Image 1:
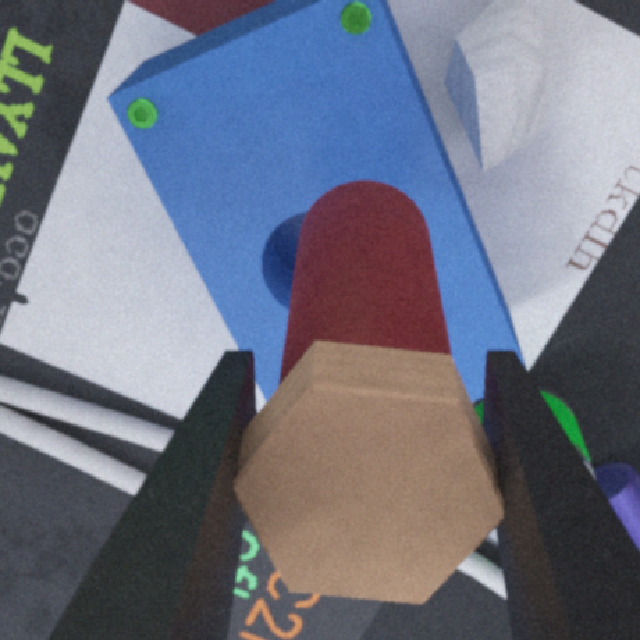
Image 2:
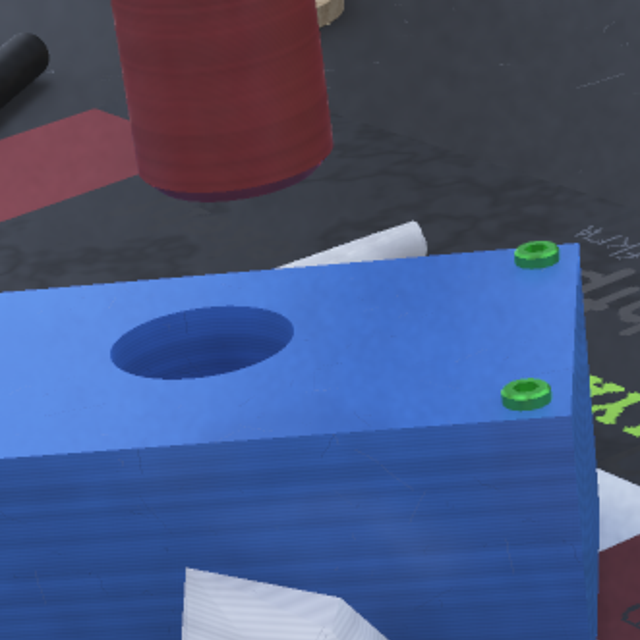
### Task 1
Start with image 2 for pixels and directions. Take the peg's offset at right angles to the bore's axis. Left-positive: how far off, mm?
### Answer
-7.6 mm

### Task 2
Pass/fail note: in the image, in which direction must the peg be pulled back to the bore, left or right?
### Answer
Left

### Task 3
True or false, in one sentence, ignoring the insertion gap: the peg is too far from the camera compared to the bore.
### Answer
False, it is not too far from the camera.

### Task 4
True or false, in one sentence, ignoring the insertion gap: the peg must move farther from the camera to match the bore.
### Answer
True, it must move farther from the camera.

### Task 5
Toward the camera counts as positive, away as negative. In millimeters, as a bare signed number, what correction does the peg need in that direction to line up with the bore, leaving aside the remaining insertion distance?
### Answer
-17.1
